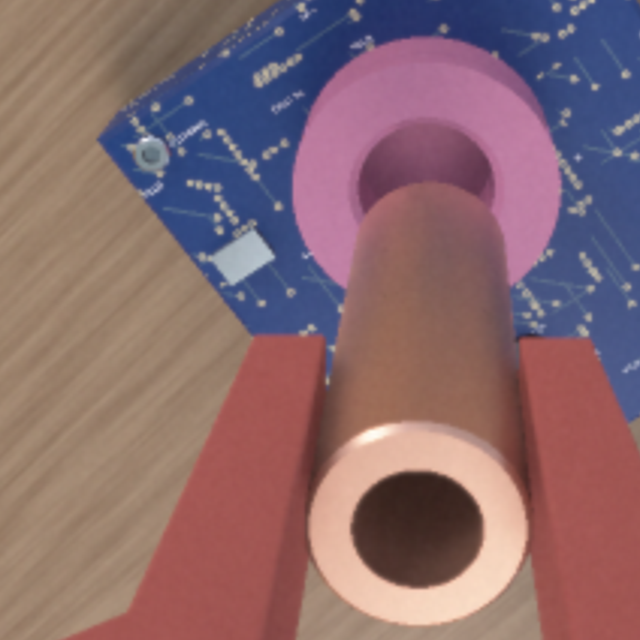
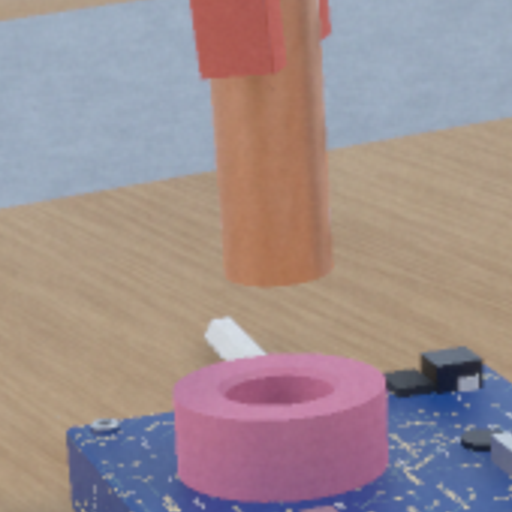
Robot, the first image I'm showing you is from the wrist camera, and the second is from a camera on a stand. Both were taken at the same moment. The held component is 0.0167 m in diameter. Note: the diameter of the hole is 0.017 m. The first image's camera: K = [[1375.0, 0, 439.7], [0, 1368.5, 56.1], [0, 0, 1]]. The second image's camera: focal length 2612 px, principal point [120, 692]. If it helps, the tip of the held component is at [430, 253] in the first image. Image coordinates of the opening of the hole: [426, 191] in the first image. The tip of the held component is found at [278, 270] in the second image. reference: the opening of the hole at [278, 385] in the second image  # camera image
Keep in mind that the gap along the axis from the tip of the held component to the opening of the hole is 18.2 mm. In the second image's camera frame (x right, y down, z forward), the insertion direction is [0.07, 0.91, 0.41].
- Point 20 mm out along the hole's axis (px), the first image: [426, 254]
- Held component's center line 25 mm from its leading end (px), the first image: [425, 354]
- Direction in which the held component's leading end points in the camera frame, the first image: [0.01, -0.23, 0.97]
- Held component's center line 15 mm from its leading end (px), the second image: [272, 173]
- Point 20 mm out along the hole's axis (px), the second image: [273, 259]
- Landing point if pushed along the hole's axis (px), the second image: [284, 385]
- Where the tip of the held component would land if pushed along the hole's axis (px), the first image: [430, 197]

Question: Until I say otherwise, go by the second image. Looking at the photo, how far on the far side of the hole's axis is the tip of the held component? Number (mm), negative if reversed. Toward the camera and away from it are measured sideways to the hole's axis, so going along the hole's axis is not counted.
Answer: 0.2

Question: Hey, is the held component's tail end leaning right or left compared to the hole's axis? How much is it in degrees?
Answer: Left, 1.1 deg

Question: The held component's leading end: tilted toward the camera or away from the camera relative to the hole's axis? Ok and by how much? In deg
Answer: Away, 0.7 deg

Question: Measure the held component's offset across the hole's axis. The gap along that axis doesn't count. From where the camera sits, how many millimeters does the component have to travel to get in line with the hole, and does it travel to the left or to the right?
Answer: 0.8 mm, to the left

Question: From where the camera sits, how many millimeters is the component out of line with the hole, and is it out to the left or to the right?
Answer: 0.8 mm, to the right
